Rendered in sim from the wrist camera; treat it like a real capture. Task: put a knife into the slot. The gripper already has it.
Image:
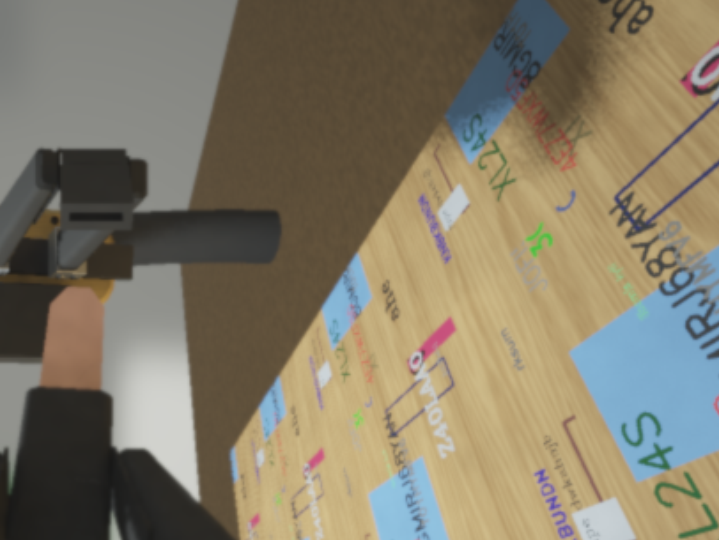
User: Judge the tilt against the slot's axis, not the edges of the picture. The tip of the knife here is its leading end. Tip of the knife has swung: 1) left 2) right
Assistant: 2
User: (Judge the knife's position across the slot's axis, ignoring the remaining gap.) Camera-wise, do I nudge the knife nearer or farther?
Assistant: nearer
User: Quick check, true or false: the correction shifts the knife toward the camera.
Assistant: True
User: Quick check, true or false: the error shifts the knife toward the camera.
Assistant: False
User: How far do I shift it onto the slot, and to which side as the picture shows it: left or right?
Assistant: 6 mm to the right
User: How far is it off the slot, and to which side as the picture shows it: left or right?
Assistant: 6 mm to the left
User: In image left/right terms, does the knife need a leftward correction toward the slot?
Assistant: No
